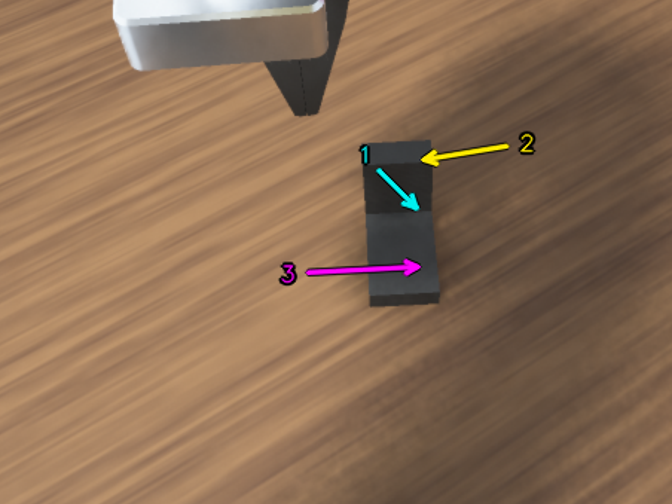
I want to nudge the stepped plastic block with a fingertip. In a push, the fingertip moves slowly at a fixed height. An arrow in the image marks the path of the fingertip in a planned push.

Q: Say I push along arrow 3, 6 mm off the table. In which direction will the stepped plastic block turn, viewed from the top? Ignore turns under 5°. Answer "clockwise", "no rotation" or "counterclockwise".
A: counterclockwise
